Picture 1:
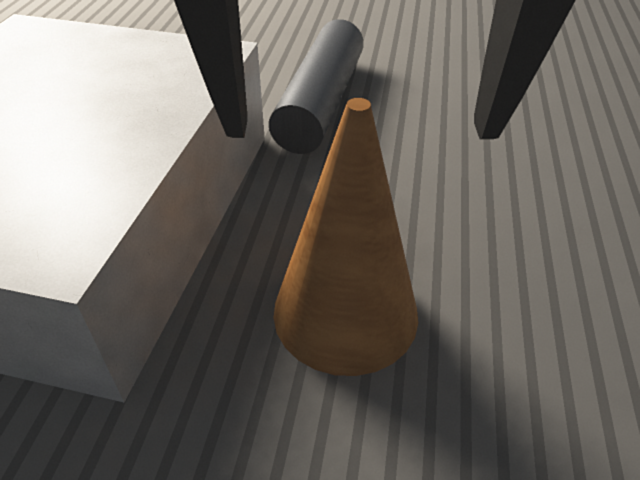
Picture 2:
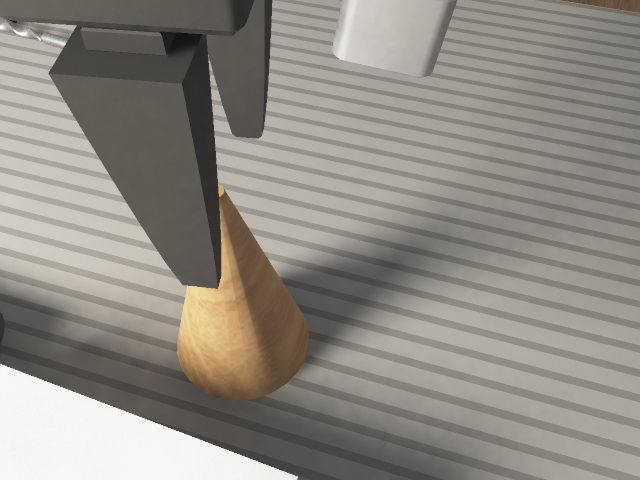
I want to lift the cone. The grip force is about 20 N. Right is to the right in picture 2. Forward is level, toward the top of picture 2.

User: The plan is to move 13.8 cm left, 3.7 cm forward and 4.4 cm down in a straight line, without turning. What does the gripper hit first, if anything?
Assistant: Nothing
